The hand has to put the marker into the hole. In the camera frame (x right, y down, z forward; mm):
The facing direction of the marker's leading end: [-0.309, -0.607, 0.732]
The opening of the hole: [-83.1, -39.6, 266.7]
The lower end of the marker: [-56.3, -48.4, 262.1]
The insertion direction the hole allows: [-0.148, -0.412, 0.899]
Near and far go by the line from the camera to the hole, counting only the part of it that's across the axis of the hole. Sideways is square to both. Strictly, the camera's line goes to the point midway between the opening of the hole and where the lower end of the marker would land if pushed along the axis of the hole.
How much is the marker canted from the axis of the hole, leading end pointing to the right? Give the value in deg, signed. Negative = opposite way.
-15

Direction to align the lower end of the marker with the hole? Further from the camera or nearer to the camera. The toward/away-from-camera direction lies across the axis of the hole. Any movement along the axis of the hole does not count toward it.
Further

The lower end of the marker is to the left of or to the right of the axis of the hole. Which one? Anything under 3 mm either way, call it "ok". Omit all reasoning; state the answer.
Right

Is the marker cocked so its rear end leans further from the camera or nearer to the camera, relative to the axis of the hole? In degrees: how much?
Further, 9°
